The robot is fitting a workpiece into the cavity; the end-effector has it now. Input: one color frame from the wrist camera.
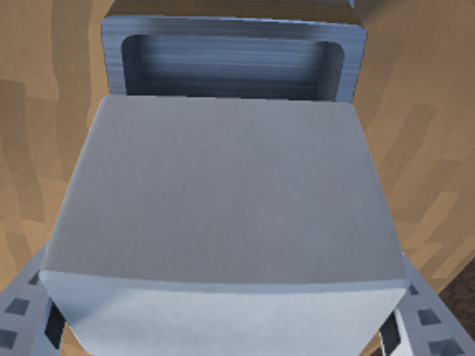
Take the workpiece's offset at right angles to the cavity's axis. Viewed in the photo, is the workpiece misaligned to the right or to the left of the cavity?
Left
